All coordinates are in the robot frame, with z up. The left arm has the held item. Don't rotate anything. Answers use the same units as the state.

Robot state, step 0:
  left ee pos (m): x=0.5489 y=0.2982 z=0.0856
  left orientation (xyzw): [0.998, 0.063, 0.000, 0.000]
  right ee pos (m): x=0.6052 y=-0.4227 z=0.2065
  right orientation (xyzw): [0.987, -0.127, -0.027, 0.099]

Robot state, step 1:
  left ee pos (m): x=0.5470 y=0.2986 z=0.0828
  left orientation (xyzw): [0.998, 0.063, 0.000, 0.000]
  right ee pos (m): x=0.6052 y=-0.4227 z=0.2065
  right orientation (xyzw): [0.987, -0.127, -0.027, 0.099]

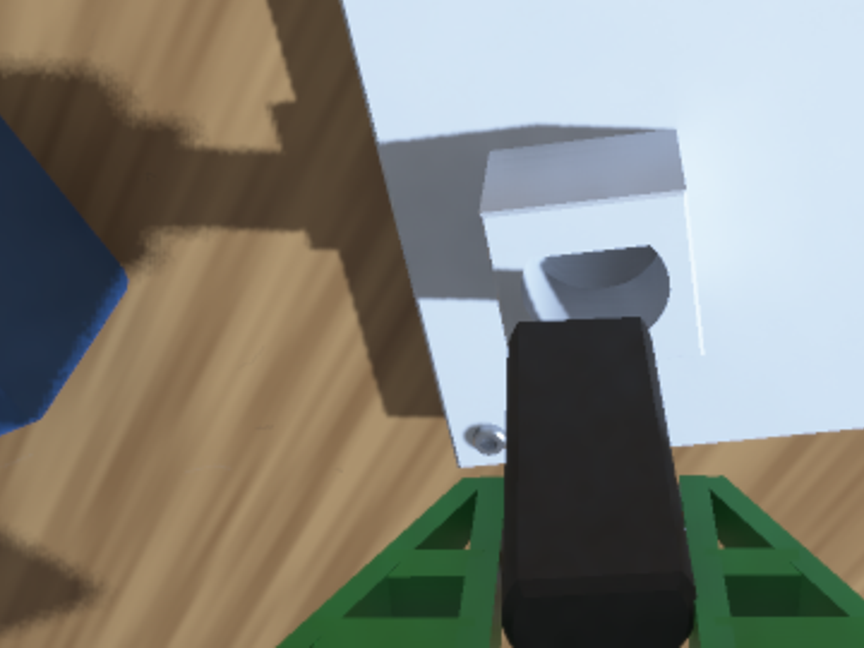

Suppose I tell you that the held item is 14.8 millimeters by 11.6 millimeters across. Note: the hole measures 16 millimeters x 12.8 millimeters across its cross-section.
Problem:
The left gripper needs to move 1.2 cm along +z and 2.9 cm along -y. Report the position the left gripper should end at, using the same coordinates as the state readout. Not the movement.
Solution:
x=0.5470 y=0.2696 z=0.0948

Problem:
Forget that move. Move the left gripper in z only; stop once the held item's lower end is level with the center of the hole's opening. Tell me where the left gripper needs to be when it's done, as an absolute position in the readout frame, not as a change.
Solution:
x=0.5470 y=0.2986 z=0.0760

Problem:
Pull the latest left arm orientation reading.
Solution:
[0.998, 0.063, 0.000, 0.000]
